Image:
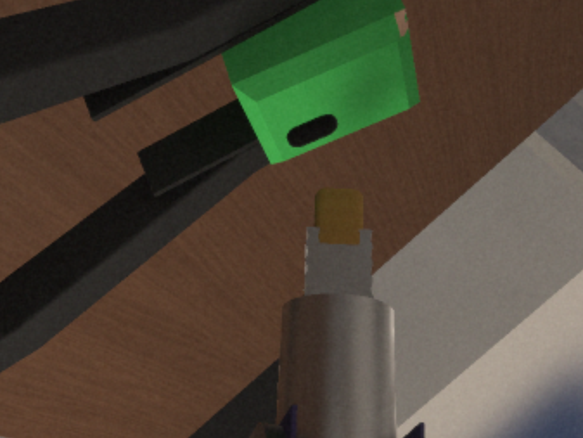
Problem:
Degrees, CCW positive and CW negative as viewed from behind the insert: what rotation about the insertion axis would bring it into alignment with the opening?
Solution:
17°

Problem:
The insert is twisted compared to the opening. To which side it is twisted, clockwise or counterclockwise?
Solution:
Clockwise

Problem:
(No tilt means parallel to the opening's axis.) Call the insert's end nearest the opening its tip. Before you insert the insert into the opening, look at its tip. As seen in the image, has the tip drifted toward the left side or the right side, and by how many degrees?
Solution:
The right side, 16 degrees

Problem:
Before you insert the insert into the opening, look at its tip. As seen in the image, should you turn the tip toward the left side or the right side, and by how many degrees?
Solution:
The left side, 16 degrees

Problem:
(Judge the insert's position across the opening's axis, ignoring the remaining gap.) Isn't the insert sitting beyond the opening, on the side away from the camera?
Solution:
Yes

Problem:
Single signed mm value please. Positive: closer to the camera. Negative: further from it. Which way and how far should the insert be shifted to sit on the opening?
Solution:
5

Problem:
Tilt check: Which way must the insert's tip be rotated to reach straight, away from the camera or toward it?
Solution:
The tip must be rotated 7° toward the camera.

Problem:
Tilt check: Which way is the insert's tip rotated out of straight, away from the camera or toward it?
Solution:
The tip is rotated 7° away from the camera.

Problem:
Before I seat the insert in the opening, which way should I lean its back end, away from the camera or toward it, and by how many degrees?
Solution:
Away from the camera, by 7 degrees.
